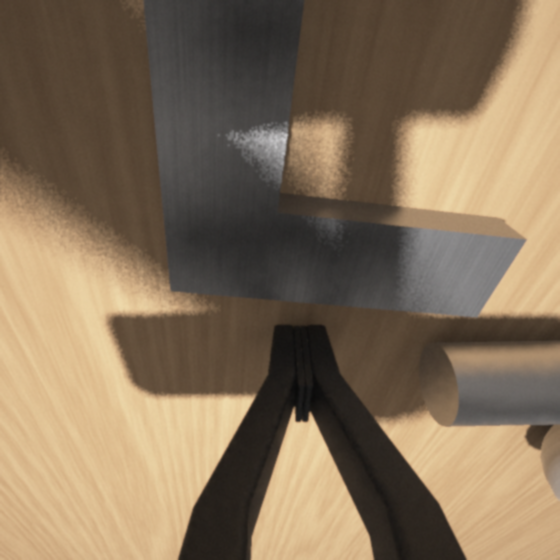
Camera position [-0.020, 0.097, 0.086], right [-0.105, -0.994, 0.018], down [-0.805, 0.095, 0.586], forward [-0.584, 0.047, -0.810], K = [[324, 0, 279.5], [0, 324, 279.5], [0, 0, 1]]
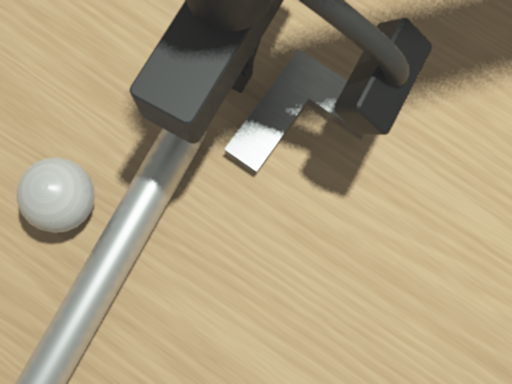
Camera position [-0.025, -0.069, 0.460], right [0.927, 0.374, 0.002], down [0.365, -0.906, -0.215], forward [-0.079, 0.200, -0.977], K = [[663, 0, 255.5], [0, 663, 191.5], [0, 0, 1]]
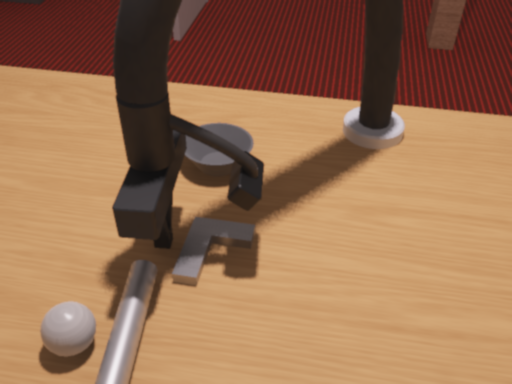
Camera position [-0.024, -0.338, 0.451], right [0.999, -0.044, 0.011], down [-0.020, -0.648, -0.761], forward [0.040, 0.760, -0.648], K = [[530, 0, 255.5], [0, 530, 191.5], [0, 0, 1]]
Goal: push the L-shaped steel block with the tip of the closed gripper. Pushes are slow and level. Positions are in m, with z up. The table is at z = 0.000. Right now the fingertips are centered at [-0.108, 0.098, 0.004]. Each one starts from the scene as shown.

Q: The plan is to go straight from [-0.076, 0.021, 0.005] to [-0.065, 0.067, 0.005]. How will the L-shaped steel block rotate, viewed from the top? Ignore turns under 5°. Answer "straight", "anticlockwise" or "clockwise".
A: straight

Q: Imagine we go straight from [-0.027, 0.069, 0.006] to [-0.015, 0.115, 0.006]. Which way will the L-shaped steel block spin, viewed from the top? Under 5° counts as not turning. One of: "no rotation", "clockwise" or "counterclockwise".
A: counterclockwise

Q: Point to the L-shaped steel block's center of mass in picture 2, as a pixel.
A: [300, 109]

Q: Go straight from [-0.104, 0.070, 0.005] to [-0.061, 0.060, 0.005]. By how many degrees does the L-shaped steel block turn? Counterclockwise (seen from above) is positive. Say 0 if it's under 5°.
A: 32

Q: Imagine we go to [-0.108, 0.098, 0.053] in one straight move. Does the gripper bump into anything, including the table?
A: No

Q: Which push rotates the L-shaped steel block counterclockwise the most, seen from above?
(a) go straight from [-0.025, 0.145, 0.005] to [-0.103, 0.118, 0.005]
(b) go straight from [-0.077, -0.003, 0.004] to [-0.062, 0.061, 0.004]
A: (a)
